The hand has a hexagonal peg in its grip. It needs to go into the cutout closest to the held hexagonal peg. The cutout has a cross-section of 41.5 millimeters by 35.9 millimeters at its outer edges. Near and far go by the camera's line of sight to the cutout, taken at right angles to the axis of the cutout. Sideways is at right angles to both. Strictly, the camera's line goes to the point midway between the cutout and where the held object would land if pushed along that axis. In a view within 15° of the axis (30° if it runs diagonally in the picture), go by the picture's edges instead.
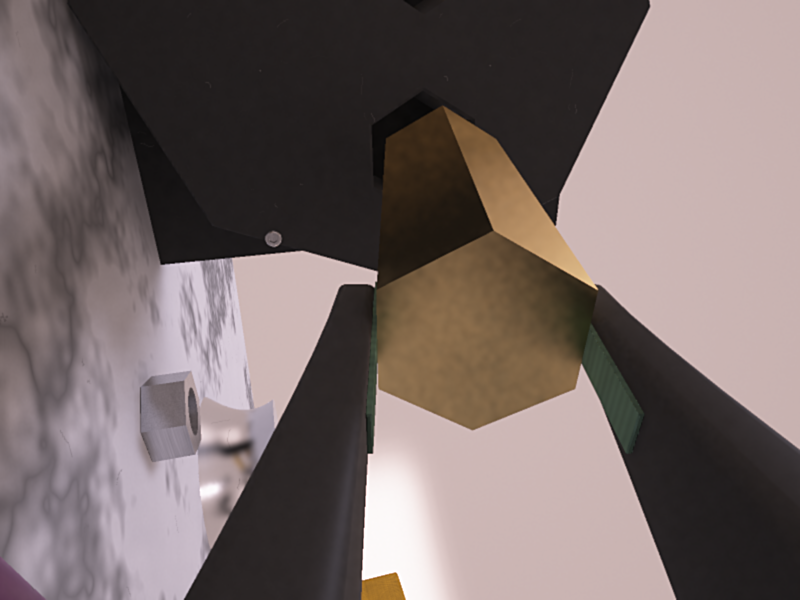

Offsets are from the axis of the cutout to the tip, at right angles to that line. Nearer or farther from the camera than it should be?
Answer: farther
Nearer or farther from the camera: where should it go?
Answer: nearer
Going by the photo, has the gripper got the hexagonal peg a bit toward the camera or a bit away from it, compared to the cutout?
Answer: A bit away from the camera, 1.0 mm.
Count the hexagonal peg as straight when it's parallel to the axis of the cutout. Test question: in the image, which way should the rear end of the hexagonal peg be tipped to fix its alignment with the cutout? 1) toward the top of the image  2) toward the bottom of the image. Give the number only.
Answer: 1
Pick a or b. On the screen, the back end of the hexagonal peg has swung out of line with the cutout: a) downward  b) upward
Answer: a
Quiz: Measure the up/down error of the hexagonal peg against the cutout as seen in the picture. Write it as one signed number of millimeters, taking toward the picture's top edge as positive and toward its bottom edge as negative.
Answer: -1.7 mm
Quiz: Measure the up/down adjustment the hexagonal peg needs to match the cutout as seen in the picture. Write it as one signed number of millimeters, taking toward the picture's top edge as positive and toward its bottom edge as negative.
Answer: +1.7 mm
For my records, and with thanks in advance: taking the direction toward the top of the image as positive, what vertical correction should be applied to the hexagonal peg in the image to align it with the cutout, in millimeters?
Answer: +1.7 mm
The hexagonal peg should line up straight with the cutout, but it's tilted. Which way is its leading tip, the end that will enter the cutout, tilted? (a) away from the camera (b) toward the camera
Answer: a
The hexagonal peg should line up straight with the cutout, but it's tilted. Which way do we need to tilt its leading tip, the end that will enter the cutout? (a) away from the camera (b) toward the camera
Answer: b
